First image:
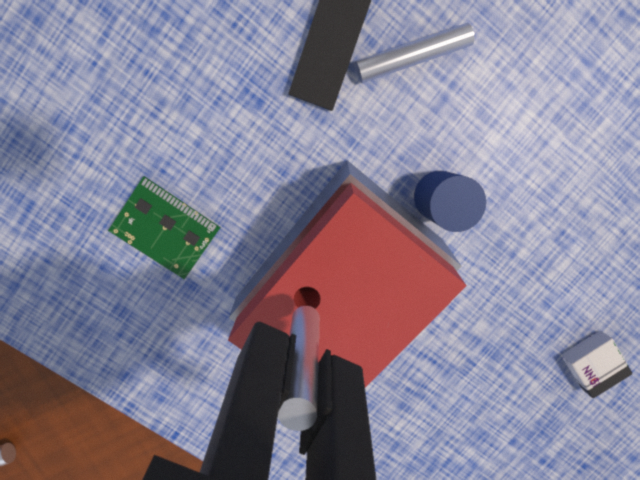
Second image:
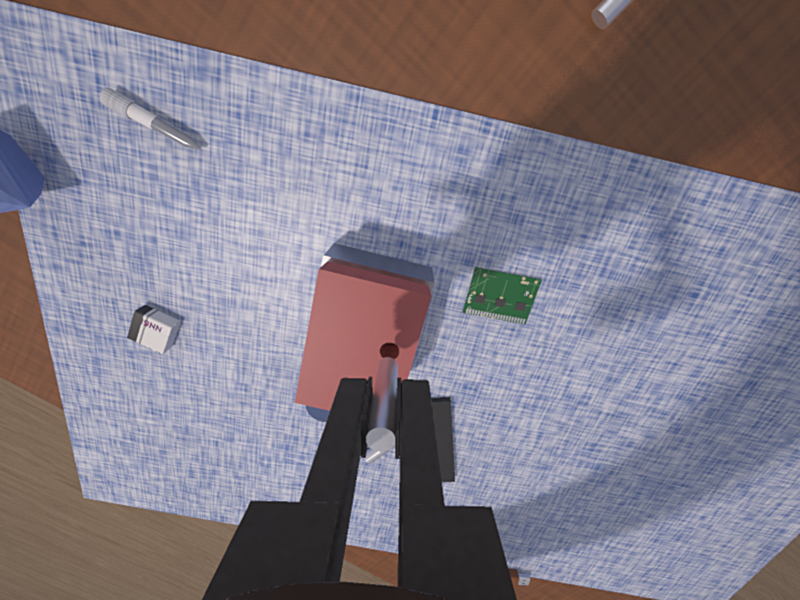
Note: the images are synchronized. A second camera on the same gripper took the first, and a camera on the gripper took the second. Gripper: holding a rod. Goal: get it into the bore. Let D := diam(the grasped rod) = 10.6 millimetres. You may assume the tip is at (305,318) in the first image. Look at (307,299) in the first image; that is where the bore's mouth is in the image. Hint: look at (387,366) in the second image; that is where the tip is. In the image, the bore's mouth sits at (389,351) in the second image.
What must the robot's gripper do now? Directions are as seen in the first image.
It's lined up and straight, so slide it straight in.
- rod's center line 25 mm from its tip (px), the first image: (302,353)
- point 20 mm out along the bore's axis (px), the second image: (387,368)
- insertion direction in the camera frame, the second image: [0.01, -0.30, 0.95]
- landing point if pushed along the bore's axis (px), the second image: (389,351)
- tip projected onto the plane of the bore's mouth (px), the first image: (307,298)
